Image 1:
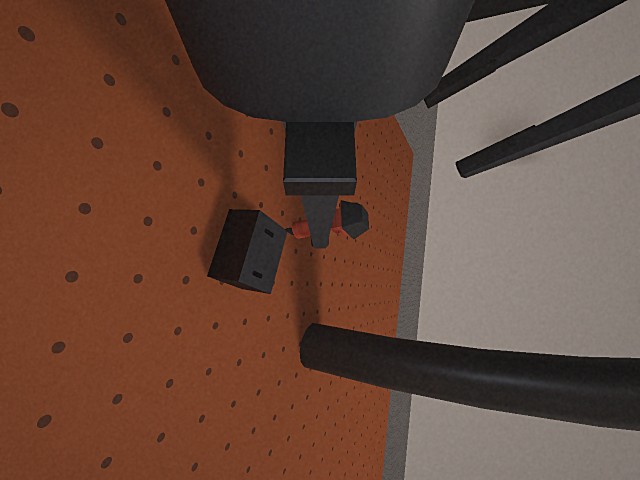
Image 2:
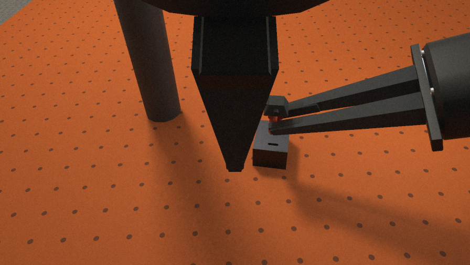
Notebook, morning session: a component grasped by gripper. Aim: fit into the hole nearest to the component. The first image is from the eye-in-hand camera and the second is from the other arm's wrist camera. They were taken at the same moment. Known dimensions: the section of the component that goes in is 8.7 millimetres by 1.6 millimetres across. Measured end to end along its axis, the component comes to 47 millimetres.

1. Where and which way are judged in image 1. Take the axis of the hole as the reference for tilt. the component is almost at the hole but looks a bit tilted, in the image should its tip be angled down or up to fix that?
its tip should be angled up.

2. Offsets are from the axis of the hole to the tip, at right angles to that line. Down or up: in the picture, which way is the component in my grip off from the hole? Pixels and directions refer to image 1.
up

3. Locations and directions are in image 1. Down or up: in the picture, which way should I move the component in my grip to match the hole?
down

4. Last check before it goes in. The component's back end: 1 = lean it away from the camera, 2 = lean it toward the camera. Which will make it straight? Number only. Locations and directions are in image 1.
2
